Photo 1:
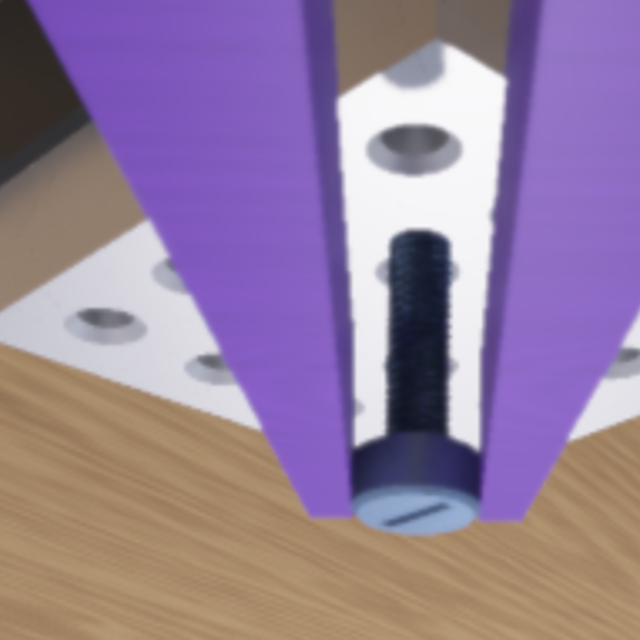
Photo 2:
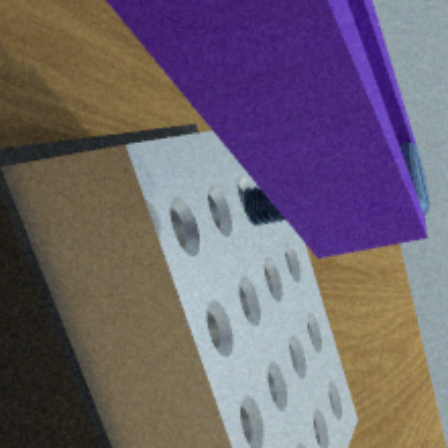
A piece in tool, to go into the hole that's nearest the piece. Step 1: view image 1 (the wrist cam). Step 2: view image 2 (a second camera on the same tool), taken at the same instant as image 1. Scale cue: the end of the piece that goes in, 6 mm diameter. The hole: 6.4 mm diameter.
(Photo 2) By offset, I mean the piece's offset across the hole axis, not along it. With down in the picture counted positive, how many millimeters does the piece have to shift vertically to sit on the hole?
1.0 mm

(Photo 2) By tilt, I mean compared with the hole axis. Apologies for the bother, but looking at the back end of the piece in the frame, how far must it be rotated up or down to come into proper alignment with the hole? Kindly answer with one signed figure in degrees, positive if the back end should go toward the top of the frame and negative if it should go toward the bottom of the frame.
+2°

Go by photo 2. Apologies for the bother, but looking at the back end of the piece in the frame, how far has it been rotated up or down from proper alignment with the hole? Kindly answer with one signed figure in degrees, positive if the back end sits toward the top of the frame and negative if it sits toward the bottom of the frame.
-2°

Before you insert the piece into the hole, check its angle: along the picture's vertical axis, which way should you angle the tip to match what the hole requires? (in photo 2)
Down

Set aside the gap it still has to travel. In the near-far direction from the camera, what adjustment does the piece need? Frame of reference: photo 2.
Move it farther from the camera.

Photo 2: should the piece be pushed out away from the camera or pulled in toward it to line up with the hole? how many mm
pushed out away from the camera, 0.6 mm
